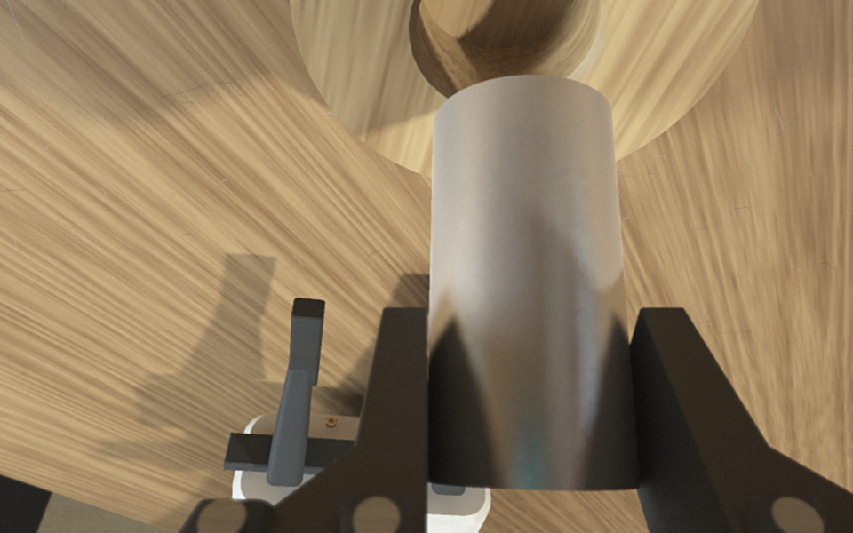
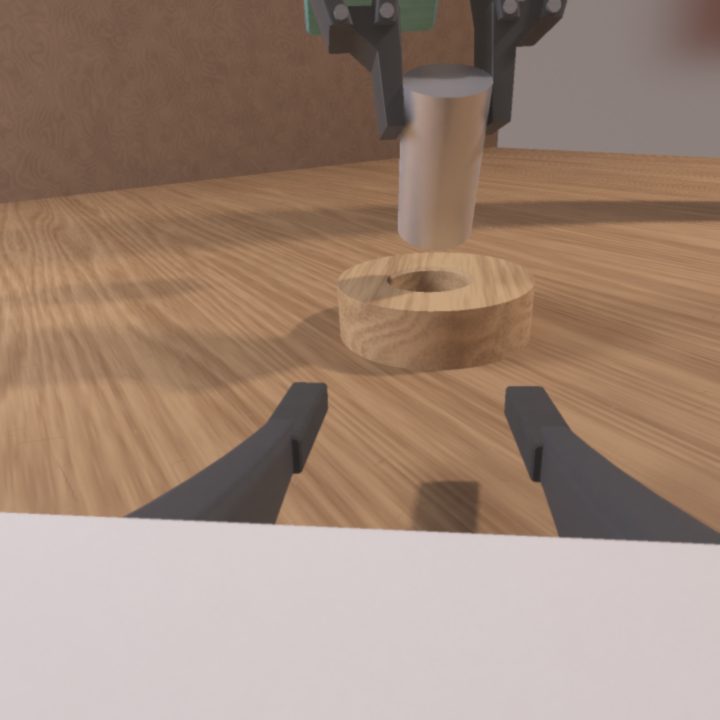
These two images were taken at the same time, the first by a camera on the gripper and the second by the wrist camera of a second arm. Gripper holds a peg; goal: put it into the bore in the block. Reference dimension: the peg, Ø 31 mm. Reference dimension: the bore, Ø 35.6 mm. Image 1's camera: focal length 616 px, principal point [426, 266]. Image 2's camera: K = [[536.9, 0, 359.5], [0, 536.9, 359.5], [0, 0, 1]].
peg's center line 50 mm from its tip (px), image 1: [528, 417]
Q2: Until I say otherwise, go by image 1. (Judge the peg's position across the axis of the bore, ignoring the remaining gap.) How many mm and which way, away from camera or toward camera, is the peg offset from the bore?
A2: 4.3 mm away from the camera.
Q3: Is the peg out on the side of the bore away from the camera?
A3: Yes
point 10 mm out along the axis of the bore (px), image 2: [429, 256]
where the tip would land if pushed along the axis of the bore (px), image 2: [433, 281]
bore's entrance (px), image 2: [429, 278]
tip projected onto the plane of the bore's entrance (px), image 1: [510, 50]
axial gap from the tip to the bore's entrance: 0.0232 m
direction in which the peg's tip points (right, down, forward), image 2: [0.03, 0.68, 0.73]
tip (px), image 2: [434, 228]
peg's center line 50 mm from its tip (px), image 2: [444, 108]
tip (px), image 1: [520, 125]
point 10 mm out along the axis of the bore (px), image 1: [512, 61]
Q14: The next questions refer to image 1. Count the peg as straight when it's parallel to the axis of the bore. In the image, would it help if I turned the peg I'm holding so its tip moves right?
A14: No
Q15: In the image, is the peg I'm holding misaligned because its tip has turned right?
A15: Yes
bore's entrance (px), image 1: [508, 31]
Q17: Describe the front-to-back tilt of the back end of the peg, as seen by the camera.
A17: Leaning away from the camera
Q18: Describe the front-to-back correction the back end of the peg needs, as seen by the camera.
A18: Leaning toward the camera
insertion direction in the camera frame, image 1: [0.01, -0.78, 0.62]
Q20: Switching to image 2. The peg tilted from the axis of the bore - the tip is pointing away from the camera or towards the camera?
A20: away
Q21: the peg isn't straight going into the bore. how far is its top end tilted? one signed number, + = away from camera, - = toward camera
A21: -21°
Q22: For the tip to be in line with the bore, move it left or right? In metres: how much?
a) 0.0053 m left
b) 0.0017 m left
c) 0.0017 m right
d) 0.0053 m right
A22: b
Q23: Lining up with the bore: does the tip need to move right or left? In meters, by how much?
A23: left, 0.0017 m
